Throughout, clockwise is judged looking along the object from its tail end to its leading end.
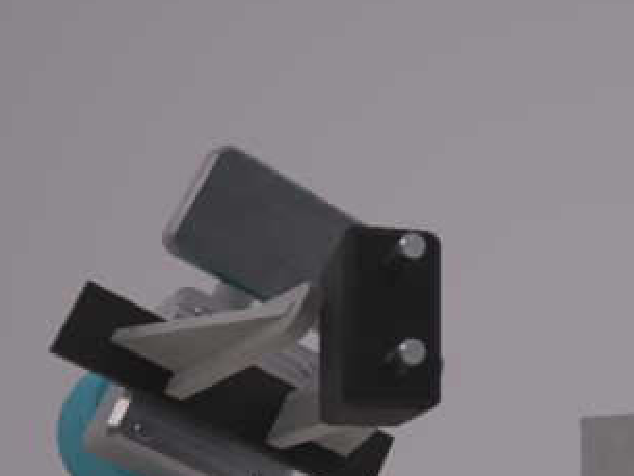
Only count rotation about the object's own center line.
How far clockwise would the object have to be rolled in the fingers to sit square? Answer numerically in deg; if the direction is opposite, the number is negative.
-25
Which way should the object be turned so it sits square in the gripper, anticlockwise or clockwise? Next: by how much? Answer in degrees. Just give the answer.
Anticlockwise, 25°
